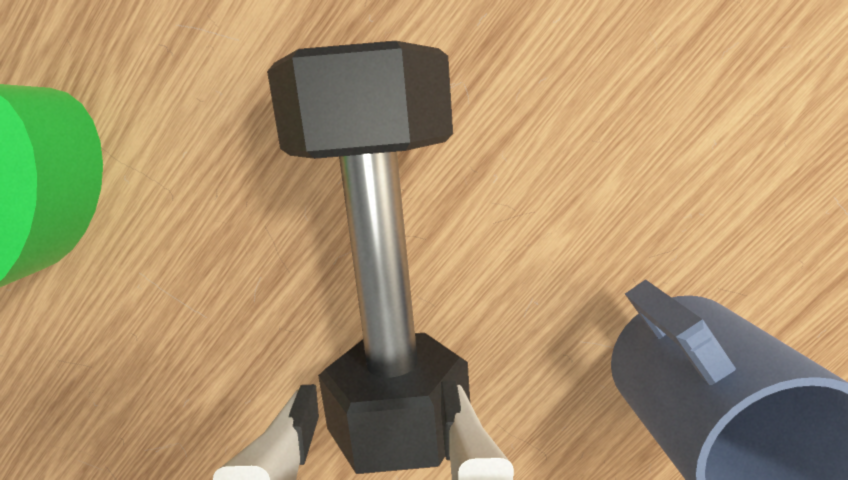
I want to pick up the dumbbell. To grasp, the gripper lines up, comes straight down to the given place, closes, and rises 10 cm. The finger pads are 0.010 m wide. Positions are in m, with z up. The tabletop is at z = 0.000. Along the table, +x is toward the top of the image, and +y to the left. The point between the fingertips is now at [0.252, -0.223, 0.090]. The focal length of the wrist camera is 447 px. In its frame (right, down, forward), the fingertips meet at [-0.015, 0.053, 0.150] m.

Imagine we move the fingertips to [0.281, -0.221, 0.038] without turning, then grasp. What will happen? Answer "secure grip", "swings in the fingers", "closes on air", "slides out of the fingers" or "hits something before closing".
slides out of the fingers

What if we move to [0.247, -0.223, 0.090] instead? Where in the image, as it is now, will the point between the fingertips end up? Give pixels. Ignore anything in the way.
[380, 413]
